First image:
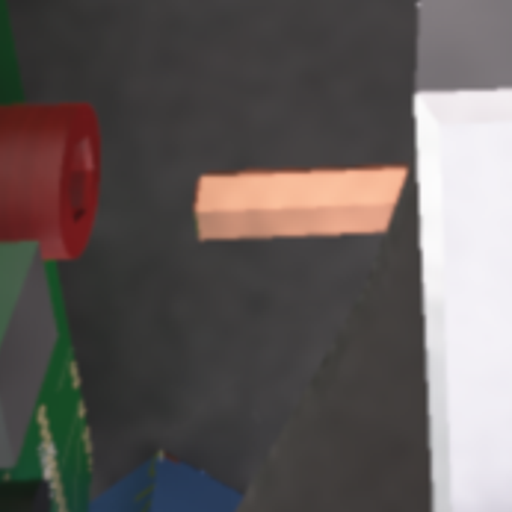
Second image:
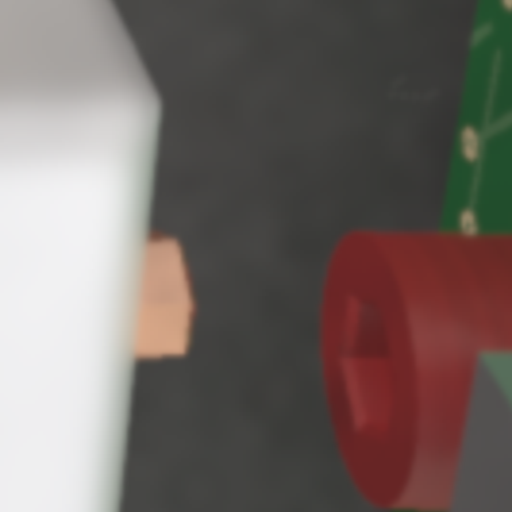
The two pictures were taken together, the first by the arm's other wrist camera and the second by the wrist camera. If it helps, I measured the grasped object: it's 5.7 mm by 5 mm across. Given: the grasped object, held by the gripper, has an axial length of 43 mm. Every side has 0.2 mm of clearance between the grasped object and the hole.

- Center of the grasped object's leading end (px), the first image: (200, 204)
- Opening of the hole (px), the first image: (81, 179)
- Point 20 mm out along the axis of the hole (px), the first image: (329, 169)
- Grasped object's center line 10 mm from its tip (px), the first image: (320, 199)
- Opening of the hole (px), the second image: (367, 366)
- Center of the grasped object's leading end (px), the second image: (178, 291)
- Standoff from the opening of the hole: 9.1 mm
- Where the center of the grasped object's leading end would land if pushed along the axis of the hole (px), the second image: (375, 295)
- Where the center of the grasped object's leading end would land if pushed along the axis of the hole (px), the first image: (87, 209)
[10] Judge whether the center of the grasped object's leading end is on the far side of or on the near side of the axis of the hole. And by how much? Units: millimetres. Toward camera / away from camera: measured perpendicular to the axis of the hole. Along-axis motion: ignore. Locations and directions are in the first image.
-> 2.8 mm to the far side
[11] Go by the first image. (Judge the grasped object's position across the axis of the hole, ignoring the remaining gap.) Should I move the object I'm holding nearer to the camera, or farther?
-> I should move it nearer.
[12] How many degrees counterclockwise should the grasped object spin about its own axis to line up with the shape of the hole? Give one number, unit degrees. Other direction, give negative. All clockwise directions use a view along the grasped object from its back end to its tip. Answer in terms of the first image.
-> 4.1
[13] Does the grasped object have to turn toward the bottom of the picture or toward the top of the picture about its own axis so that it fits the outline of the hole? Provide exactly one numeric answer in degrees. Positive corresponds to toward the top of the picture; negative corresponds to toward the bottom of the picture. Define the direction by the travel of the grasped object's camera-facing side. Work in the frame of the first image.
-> -4.1
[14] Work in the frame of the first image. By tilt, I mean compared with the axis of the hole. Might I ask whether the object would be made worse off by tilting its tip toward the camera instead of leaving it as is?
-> No
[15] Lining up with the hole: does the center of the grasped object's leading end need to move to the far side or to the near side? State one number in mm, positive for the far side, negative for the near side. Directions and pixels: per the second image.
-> 1.9
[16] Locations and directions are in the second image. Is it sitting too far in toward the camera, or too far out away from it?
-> Too far in toward the camera
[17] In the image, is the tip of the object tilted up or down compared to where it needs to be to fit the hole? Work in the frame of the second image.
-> up
